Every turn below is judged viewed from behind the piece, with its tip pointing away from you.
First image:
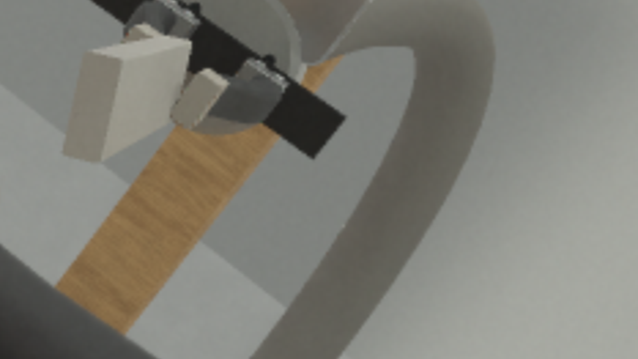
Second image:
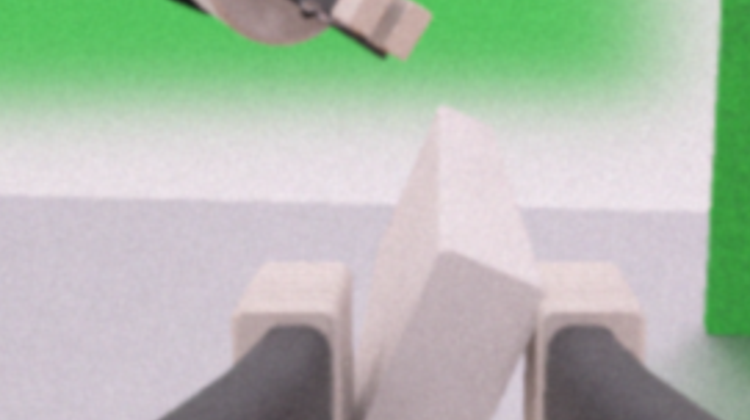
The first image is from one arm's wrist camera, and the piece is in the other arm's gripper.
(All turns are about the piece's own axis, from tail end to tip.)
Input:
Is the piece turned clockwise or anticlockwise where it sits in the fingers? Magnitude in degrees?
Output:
Clockwise, 23°
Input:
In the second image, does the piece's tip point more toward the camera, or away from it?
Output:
Away
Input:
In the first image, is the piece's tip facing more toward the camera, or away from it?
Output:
Toward
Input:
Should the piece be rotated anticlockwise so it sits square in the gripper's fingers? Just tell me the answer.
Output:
Yes
